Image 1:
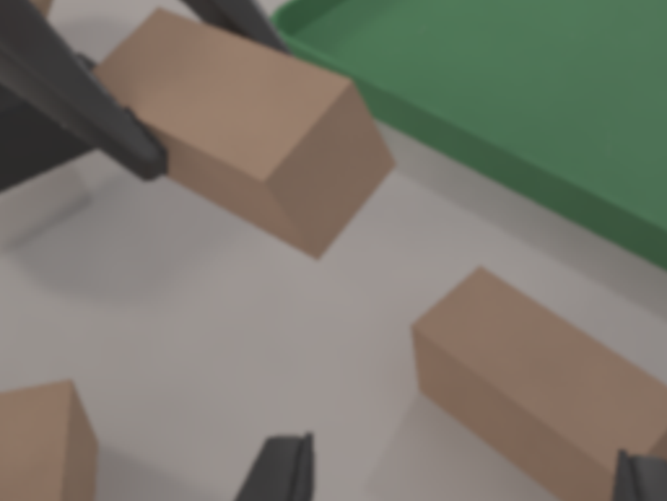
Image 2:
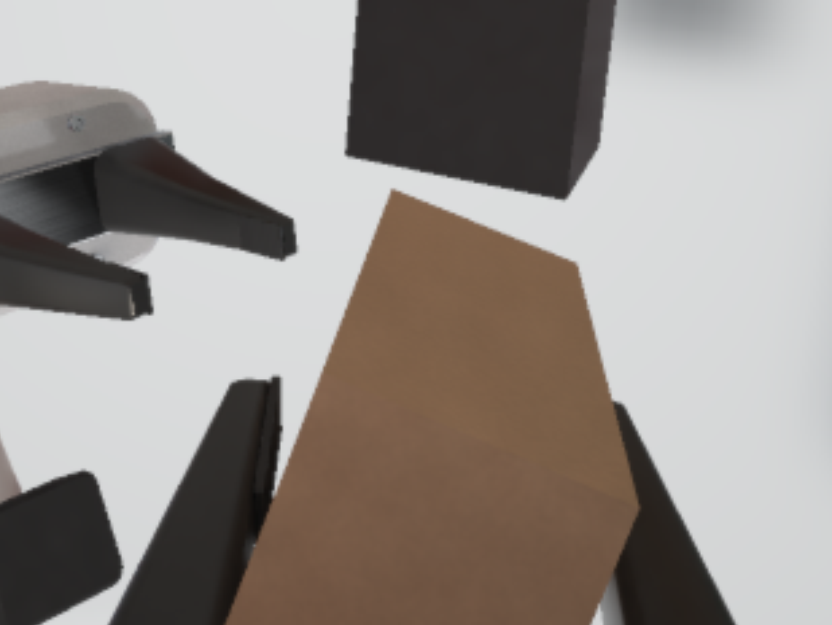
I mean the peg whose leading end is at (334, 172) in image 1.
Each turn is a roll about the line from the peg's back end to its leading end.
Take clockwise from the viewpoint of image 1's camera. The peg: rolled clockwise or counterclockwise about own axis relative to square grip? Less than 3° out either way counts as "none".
Counterclockwise
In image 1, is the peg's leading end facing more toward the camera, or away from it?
Toward
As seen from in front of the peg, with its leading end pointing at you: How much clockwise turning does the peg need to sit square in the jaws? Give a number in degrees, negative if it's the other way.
19
